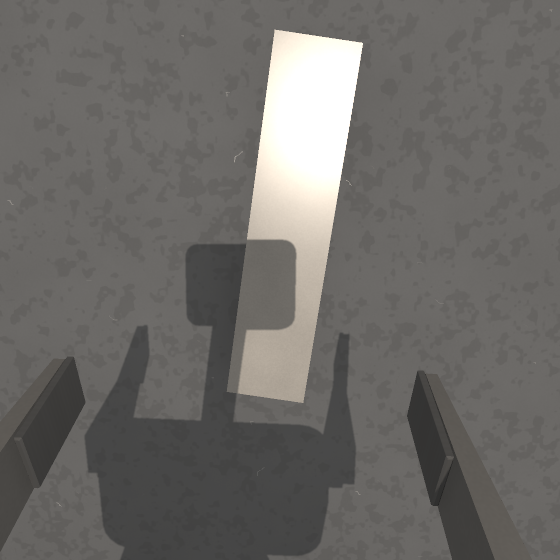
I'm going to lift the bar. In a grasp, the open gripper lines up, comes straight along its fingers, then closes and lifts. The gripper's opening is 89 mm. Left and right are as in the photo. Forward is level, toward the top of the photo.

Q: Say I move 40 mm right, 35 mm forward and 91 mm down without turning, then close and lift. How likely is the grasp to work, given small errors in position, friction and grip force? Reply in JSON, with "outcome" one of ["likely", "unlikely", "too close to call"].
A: {"outcome": "too close to call"}

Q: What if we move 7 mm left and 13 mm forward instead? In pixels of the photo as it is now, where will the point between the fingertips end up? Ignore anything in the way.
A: (217, 340)

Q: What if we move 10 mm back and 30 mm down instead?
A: (254, 376)

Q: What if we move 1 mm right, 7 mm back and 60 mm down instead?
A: (263, 341)
